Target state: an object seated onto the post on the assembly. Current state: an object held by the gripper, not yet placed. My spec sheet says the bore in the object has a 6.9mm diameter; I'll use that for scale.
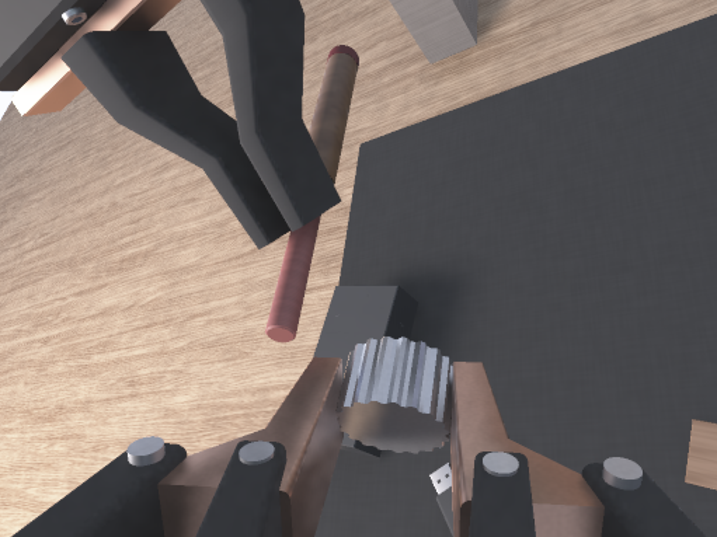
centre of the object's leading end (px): (401, 366)
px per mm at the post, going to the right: 4.7
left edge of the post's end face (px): (266, 333)
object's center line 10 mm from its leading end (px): (394, 412)
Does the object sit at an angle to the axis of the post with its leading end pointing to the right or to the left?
right
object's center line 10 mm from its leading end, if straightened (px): (398, 413)
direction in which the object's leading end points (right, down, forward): [0.15, -0.76, 0.63]
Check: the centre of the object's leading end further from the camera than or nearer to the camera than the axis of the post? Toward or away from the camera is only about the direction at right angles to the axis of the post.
nearer
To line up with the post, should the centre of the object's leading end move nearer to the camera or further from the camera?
further
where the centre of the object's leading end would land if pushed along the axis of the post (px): (403, 338)
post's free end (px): (280, 335)
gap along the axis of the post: 7 mm
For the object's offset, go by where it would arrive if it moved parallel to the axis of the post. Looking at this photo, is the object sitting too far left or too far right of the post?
It's sitting too far right.
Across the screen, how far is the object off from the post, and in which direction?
26 mm to the right
